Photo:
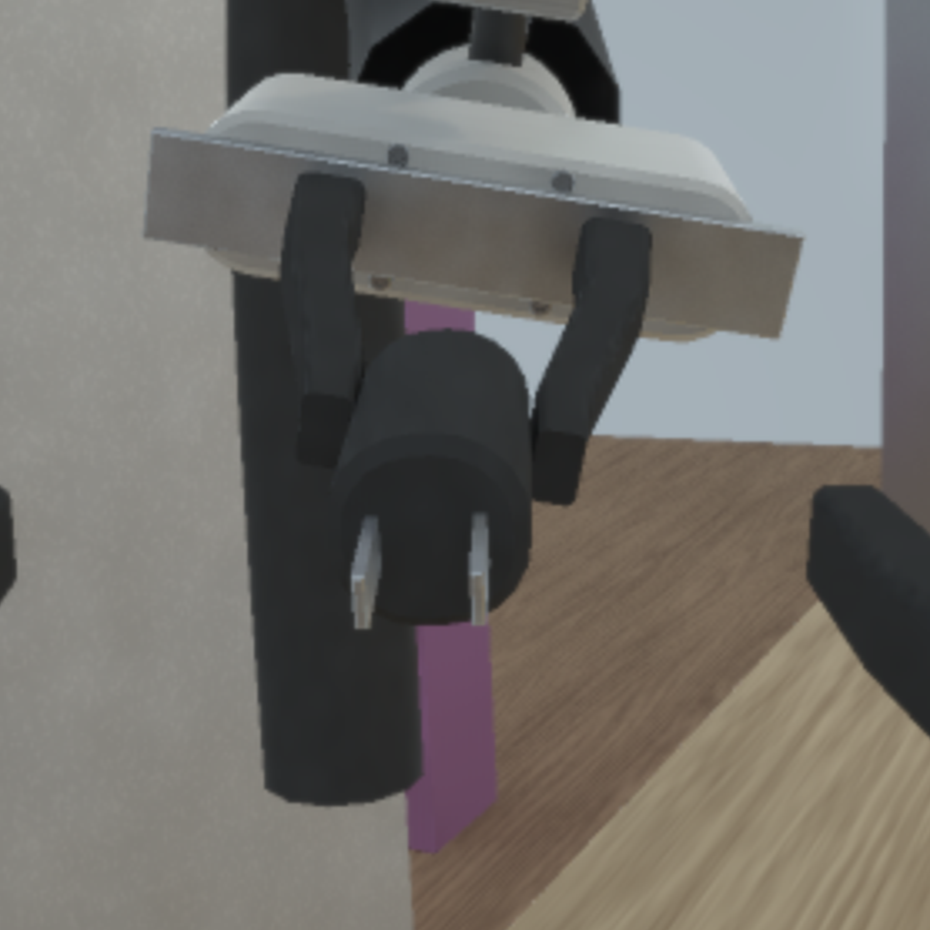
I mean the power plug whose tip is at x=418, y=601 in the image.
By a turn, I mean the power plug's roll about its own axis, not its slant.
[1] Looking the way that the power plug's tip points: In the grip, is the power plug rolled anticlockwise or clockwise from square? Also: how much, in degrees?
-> 12° clockwise
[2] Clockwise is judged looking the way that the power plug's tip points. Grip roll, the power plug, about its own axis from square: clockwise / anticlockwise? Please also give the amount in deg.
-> 12° clockwise
